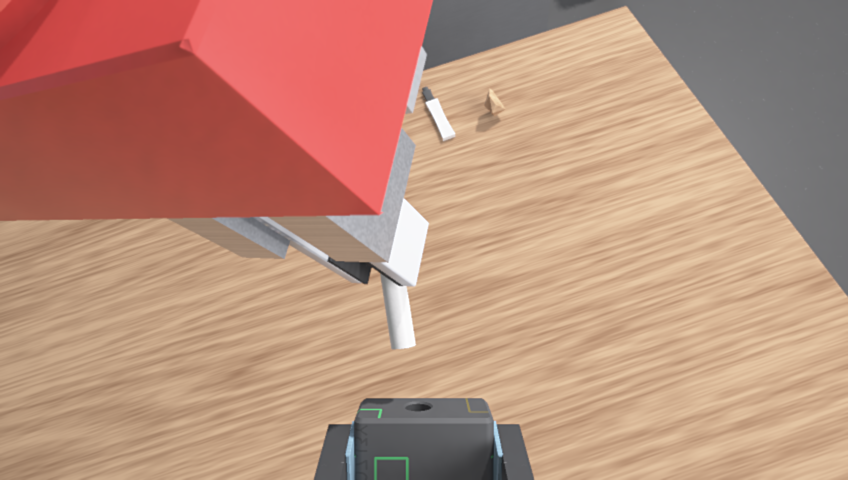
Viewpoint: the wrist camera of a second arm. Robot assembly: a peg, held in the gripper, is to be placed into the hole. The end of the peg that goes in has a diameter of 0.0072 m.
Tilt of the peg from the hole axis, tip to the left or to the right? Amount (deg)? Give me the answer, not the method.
right, 8.8°

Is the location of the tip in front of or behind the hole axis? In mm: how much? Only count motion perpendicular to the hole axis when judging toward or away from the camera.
behind, 2.8 mm

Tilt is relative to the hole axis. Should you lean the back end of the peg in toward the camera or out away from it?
toward

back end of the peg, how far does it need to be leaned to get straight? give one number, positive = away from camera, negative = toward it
-5.3°
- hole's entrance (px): [418, 406]
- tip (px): [403, 346]
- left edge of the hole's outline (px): [405, 406]
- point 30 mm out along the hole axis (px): [418, 302]
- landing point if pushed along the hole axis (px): [403, 403]
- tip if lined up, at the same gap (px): [418, 348]
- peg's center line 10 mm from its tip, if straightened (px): [403, 312]
